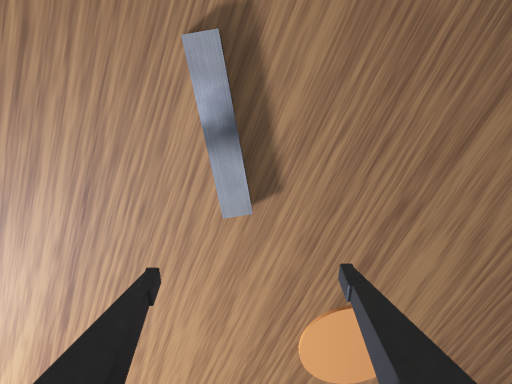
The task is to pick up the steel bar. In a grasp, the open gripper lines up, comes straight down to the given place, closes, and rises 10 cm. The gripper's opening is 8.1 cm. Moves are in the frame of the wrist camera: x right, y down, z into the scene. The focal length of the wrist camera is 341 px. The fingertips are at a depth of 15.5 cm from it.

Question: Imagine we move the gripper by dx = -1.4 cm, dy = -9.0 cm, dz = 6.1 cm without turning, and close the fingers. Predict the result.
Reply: It's held firmly, and lifts cleanly.
